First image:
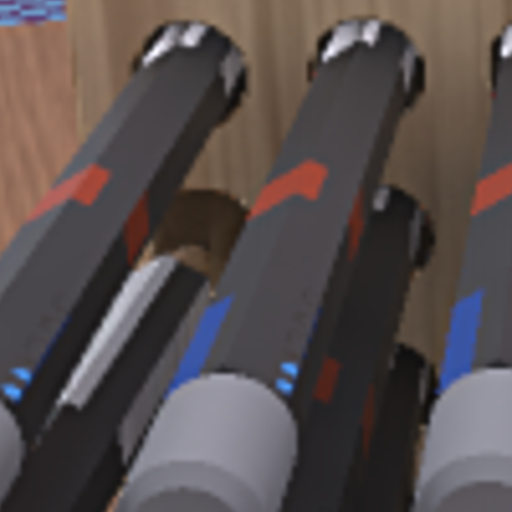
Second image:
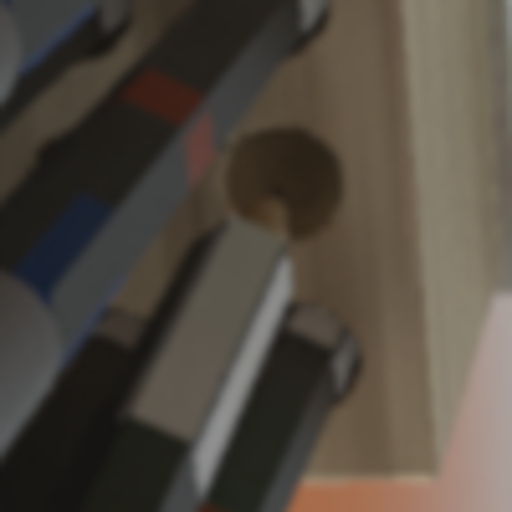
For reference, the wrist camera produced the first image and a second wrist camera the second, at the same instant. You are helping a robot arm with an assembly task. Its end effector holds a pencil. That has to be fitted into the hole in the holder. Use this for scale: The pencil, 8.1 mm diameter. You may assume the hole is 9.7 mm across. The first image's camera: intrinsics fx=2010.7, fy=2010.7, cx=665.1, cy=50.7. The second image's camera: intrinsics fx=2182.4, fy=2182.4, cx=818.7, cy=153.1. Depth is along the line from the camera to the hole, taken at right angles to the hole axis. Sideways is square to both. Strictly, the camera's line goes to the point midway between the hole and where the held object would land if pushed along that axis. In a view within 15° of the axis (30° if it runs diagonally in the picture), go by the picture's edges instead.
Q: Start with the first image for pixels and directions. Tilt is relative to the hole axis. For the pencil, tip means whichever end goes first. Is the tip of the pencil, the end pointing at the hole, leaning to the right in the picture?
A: Yes
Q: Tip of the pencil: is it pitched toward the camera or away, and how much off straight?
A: Away, 3°
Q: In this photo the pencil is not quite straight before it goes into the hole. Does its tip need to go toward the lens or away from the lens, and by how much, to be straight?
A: Toward the lens, 3°
